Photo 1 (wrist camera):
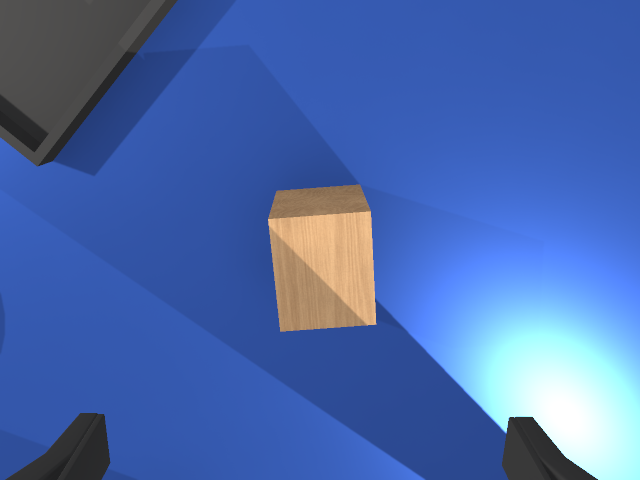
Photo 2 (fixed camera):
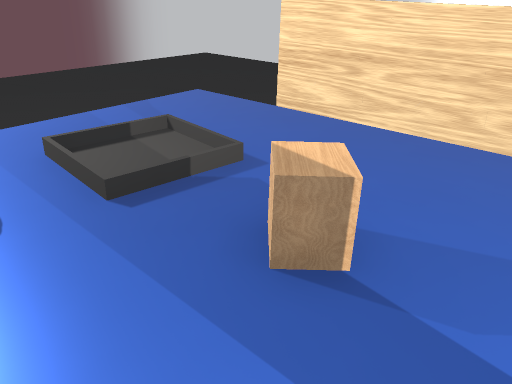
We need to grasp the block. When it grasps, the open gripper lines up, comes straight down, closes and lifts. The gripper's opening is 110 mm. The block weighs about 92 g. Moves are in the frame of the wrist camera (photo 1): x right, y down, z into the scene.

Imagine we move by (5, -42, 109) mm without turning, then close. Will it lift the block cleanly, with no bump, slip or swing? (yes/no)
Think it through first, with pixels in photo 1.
Open fingertips: (207, 265) and (436, 268)
Their height above the table: 49 mm
Way in: clear.
The fingers overlap it by 10 mm from their tips.
Width at the pads: 47 mm
Once gripped, the pads press on it about 5° from head-on.
Weight: about 92 g
Center of mass: (322, 252), 1 mm horizontally from the middle of where it's gripped
The pads can hold that.
Answer: yes
